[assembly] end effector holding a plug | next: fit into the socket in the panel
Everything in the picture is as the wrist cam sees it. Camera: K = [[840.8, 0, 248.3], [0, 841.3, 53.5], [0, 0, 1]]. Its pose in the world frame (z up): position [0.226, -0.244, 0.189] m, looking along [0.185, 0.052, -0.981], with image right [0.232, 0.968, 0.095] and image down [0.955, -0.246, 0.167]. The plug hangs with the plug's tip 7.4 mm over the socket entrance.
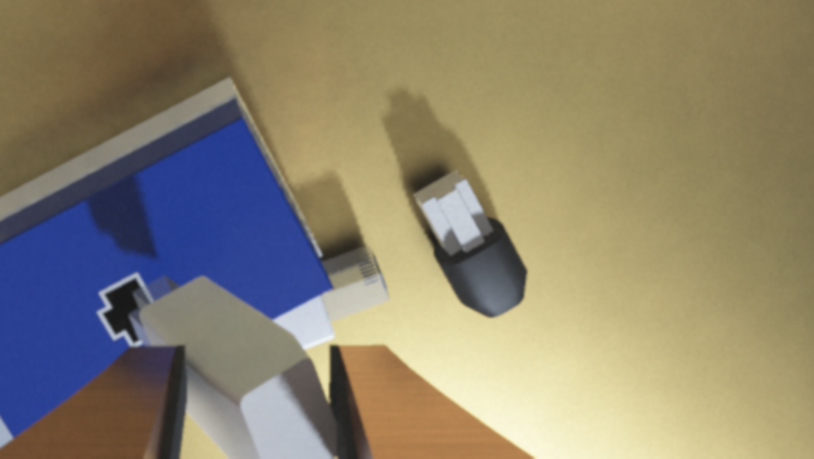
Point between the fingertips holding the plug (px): (257, 370)
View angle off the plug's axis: 25°
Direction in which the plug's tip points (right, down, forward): [-0.42, 0.00, 0.91]
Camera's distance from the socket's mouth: 17.2 cm
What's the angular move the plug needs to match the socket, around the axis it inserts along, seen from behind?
8 degrees counterclockwise
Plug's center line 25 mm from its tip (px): (211, 354)
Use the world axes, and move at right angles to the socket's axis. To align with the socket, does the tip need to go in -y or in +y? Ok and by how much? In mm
5.6 mm -y
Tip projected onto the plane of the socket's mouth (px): (160, 293)
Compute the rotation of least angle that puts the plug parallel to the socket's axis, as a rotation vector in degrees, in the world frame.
[21, 4, 0]
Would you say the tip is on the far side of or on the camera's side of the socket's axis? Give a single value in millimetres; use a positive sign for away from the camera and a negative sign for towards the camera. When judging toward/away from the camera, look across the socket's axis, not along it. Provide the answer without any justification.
-3.8
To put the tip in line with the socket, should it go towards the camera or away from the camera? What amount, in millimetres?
3.8 mm away
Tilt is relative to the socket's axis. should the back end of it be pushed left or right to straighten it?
left
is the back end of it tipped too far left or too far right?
right
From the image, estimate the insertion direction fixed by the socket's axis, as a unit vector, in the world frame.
[0.00, 0.00, -1.00]
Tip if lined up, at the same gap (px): (133, 329)
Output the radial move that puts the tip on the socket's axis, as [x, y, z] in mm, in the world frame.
[2.2, -5.6, 0.0]
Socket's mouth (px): (134, 310)
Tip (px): (159, 310)
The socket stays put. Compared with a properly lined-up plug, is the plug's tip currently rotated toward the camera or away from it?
The tip is rotated 11° away from the camera.
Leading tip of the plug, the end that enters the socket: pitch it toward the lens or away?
Toward the lens
